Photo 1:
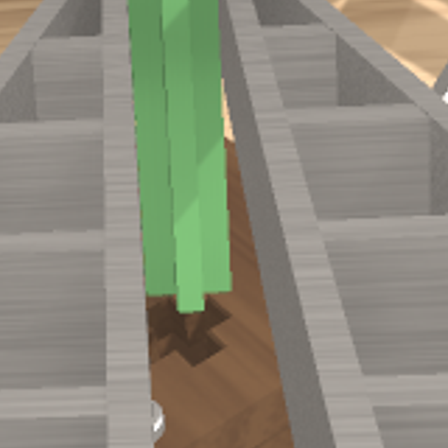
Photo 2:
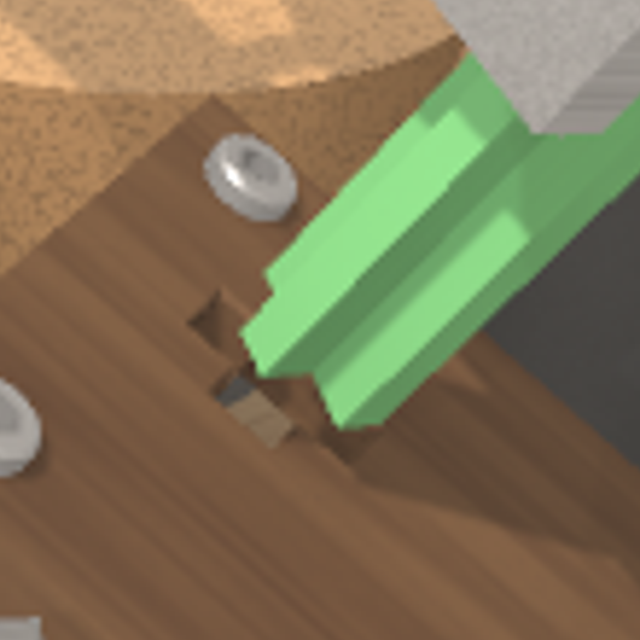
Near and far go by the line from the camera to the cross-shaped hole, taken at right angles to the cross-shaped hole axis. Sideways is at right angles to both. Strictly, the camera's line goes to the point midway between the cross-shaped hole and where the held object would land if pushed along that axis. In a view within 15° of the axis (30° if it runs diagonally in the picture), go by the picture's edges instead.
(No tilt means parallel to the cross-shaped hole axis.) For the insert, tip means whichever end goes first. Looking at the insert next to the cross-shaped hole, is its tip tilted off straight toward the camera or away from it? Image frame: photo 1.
Its tip is tilted off toward the camera.
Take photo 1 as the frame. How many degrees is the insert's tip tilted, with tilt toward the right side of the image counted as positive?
-6°
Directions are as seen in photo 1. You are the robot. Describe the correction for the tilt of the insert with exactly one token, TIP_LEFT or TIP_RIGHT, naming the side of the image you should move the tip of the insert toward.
TIP_RIGHT
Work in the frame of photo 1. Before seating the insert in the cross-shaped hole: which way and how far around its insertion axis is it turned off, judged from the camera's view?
clockwise 31°
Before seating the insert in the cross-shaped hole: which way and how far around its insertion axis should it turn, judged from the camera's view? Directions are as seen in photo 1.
counterclockwise 31°
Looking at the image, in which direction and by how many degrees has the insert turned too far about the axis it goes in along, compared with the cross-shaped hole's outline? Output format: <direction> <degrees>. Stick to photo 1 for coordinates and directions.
clockwise 31
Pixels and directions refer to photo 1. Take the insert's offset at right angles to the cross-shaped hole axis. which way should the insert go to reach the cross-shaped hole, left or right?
left
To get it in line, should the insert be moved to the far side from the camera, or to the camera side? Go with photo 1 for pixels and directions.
To the camera side, 1.6 mm.
